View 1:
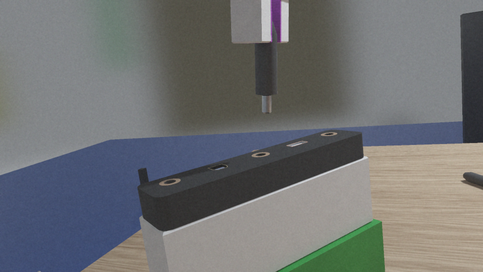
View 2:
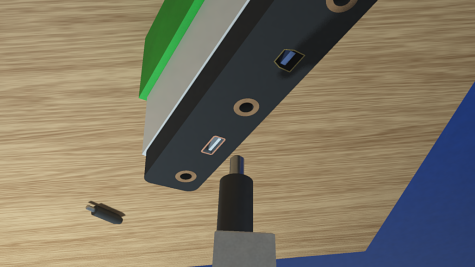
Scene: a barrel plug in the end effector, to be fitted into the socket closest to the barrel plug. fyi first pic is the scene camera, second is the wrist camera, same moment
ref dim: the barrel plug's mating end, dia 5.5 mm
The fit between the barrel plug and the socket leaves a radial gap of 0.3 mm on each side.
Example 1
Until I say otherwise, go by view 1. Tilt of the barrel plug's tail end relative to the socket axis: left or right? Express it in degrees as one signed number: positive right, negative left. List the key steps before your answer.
Leading end at (266, 113)
30 mm back along its center line: (266, 59)
If it were straight, that would be at (260, 59)
The difference has a component of 5.6 px right
At about 1.81 px/mm, that's 5.6 / 1.81 = 3.1 mm
Its tail end leans asin(3.1 / 30) = 6° that way, so its leading end points left
=> 6
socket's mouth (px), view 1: (260, 154)
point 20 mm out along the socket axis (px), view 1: (256, 120)
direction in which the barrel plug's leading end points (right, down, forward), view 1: [0.03, 0.97, 0.23]
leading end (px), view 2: (237, 157)
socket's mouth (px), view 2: (246, 107)
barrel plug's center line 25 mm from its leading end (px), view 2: (235, 217)
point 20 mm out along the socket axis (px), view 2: (251, 145)
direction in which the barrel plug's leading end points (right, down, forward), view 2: [0.02, -0.78, 0.63]
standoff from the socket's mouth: 23.7 mm
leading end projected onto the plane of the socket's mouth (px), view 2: (232, 112)
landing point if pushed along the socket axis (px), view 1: (271, 153)
